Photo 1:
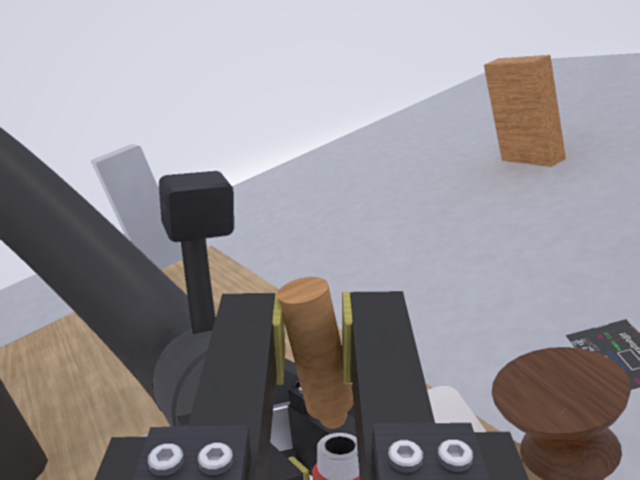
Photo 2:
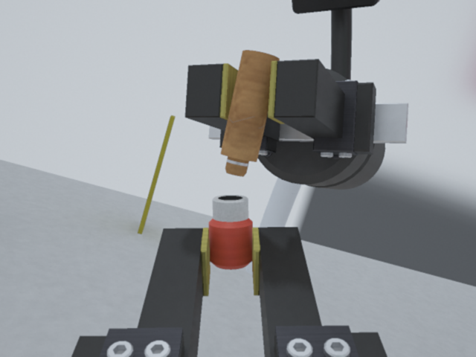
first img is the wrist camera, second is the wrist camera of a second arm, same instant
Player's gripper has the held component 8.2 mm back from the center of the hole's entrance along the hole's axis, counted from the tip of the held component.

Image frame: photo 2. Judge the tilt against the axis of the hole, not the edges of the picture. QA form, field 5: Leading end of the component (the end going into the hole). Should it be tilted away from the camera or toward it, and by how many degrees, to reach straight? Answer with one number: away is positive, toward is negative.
3.1°

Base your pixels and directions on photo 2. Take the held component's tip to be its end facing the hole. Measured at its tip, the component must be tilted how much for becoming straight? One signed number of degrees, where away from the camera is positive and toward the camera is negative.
+3.1°

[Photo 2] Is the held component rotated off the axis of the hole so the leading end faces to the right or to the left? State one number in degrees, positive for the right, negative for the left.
-13.0

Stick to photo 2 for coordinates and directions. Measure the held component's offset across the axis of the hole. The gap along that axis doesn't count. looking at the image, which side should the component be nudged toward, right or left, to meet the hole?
left

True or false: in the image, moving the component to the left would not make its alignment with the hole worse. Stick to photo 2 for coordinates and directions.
True
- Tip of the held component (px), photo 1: [334, 420]
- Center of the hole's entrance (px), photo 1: [340, 445]
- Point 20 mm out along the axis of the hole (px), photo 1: [339, 380]
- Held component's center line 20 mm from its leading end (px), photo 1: [319, 360]
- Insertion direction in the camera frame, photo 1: [0.01, 0.96, 0.27]
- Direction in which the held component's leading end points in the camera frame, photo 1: [0.20, 0.90, 0.40]
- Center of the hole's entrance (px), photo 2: [230, 198]
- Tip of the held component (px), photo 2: [234, 174]
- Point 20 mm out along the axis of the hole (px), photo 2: [229, 140]
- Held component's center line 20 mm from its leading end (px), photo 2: [247, 117]
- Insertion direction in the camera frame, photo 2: [0.01, 0.99, 0.16]
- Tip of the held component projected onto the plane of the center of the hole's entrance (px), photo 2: [235, 197]
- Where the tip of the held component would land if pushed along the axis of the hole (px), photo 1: [334, 446]

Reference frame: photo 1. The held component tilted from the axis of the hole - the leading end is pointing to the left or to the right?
Right

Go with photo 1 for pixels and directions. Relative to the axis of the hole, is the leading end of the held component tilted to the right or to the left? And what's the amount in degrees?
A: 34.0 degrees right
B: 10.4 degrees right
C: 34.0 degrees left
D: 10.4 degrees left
B
